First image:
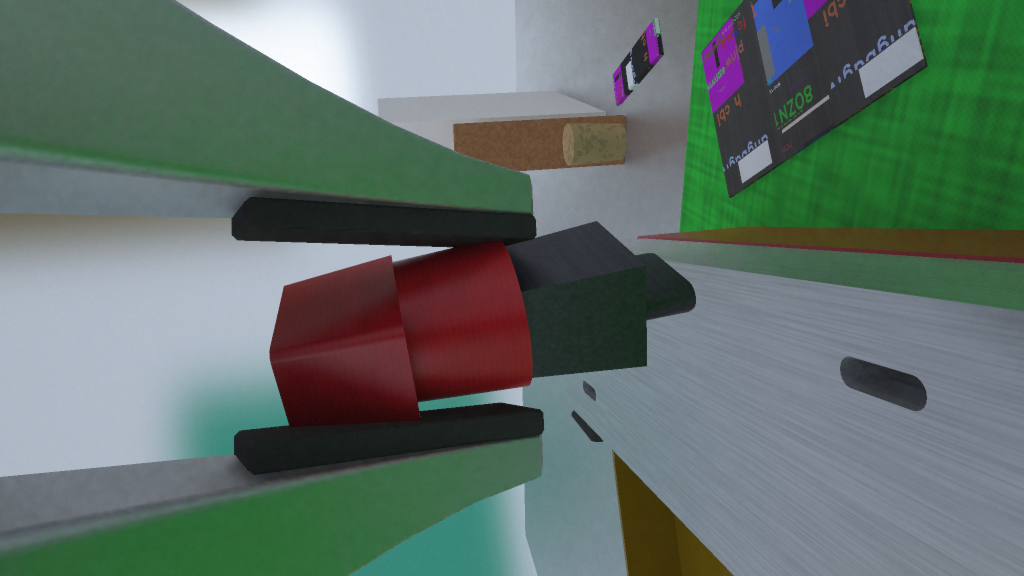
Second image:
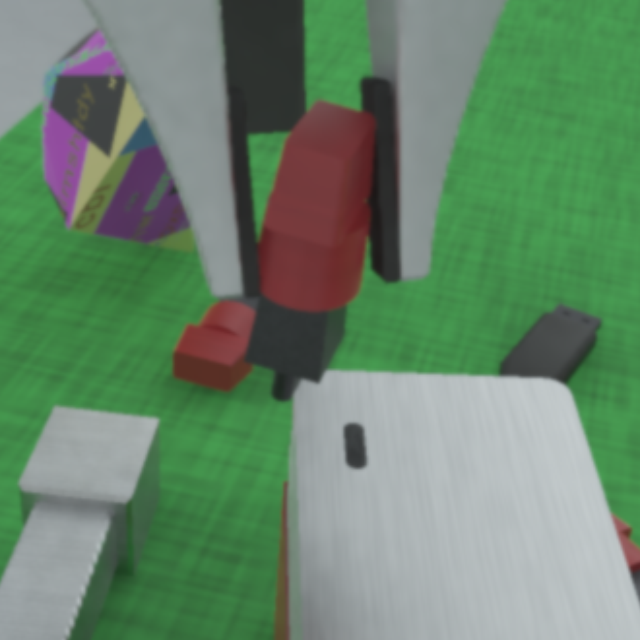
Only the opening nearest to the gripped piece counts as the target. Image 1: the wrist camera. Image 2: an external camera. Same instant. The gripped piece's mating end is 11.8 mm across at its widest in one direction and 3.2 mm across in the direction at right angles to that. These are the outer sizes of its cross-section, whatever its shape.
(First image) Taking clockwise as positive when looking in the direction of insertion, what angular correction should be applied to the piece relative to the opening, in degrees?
-18°
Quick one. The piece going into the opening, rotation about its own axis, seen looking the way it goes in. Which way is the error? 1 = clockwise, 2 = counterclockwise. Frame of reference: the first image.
1
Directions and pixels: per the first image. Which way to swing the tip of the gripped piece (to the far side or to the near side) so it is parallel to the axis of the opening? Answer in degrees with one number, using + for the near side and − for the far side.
-1
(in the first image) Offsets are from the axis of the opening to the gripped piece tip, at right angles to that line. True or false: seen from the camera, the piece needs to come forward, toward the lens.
True
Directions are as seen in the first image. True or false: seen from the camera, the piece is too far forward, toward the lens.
False
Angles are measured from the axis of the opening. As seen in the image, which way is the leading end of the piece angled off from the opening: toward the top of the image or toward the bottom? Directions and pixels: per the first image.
top
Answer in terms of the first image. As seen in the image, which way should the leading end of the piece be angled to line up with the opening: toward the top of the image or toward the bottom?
bottom
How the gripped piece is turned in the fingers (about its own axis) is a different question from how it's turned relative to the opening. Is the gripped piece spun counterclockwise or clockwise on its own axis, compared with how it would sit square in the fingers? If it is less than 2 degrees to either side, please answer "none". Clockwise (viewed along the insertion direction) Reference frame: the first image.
clockwise
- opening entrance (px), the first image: [879, 382]
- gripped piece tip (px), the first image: [671, 279]
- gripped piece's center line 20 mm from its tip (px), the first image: [495, 313]
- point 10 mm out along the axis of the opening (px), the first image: [794, 394]
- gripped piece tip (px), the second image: [289, 381]
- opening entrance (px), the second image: [355, 445]
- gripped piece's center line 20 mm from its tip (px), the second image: [309, 267]
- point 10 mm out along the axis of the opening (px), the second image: [360, 397]
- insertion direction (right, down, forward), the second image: [-0.12, 0.79, 0.60]
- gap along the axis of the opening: 19.0 mm
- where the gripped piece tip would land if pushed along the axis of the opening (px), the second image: [283, 476]
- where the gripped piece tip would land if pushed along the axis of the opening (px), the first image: [824, 264]
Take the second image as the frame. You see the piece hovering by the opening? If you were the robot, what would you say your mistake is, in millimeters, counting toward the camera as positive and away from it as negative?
+9.4 mm
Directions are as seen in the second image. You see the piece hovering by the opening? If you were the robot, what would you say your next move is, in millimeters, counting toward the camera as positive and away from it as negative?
-9.4 mm
